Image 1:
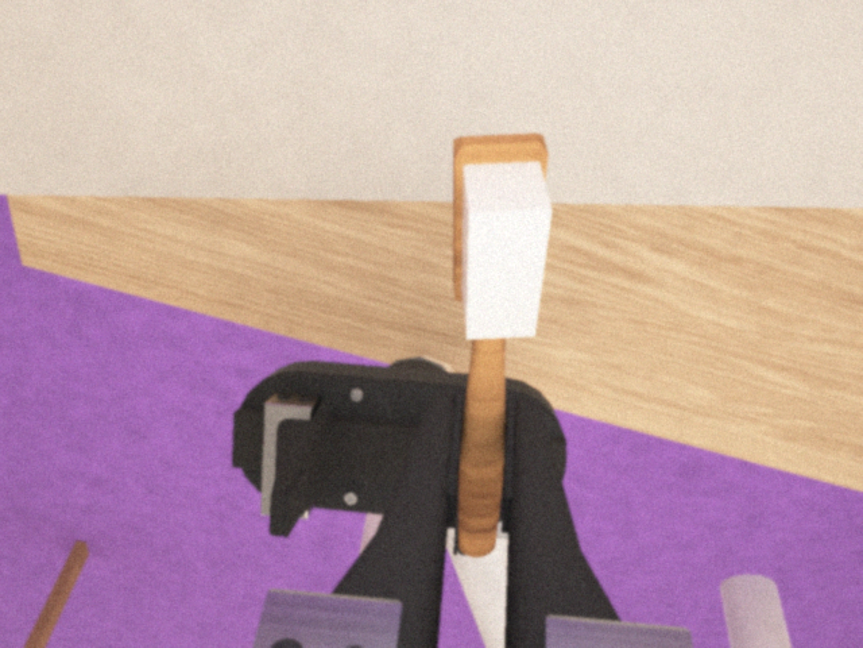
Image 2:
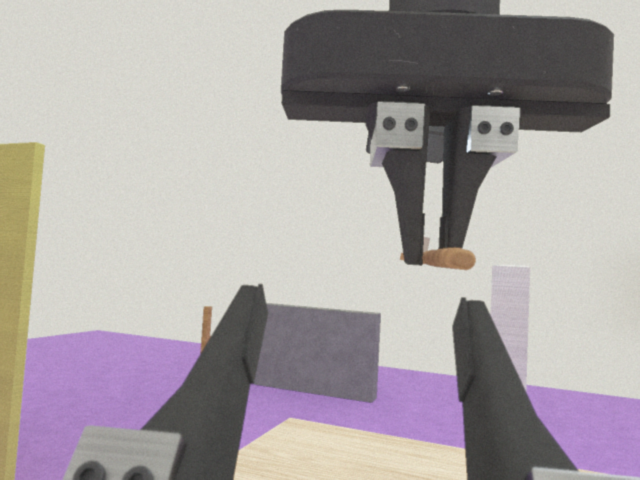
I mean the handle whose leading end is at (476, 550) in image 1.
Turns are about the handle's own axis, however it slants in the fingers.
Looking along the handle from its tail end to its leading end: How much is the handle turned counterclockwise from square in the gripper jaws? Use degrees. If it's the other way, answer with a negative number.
+8
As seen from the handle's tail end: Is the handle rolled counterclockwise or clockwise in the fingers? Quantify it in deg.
counterclockwise, 8°
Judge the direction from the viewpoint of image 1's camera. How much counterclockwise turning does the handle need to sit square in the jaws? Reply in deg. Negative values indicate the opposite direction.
-8
